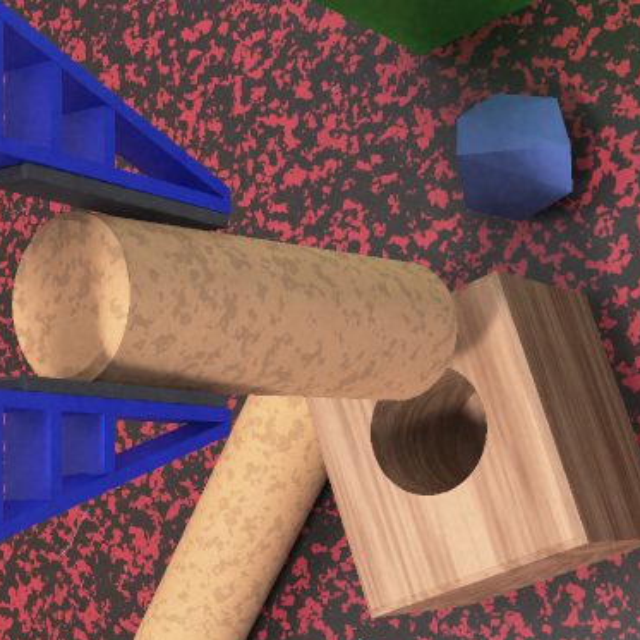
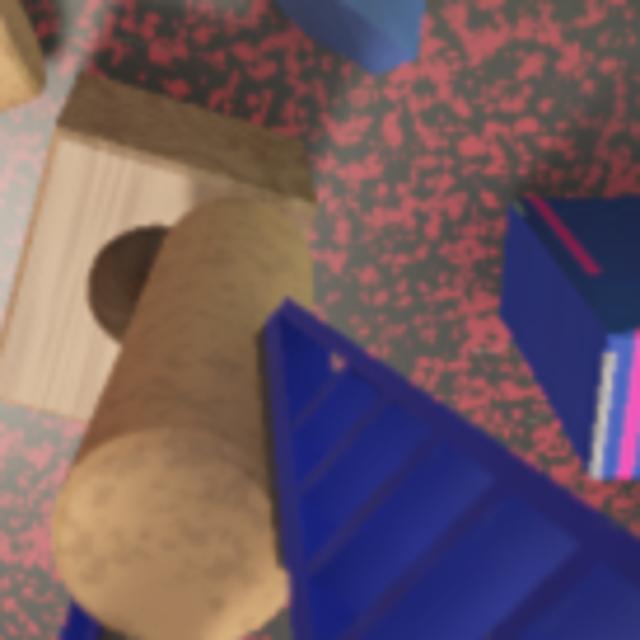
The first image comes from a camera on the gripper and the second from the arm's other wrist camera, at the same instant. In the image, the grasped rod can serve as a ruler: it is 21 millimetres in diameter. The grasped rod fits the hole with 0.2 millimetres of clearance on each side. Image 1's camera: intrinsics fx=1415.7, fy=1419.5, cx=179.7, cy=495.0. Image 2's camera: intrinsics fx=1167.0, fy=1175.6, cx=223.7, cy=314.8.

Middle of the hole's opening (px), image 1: (427, 430)
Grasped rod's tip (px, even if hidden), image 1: (403, 331)
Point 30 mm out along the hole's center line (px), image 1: (327, 422)
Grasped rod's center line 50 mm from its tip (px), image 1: (174, 310)
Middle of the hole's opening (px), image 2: (156, 291)
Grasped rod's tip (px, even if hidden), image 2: (236, 268)
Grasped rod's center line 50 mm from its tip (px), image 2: (197, 441)
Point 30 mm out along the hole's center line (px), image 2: (148, 384)
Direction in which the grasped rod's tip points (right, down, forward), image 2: [0.08, -0.37, 0.93]
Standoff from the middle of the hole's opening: 14.1 mm
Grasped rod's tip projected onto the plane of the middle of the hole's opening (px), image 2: (233, 232)
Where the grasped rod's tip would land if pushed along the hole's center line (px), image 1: (446, 339)
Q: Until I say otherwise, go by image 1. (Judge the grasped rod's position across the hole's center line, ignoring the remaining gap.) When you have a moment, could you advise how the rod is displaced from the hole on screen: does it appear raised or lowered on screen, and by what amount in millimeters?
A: Raised, 14.8 mm
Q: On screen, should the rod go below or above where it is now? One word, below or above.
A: below
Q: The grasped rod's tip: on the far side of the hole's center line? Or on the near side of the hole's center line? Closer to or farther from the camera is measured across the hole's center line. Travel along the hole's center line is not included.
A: Near side
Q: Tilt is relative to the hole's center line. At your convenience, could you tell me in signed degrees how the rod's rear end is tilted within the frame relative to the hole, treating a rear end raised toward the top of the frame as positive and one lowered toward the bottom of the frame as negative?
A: -2.5°
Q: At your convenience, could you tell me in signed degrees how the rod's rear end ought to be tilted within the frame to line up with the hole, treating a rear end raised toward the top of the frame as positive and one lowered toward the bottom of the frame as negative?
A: +2.5°
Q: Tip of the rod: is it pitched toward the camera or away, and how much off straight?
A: Toward, 5.7°
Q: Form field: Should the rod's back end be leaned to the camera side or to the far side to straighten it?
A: The back end should be leaned 5.7° to the camera side.
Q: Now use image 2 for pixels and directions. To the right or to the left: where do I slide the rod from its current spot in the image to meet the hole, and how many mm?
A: To the left, 11.3 mm
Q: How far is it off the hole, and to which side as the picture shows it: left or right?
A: 11.3 mm to the right
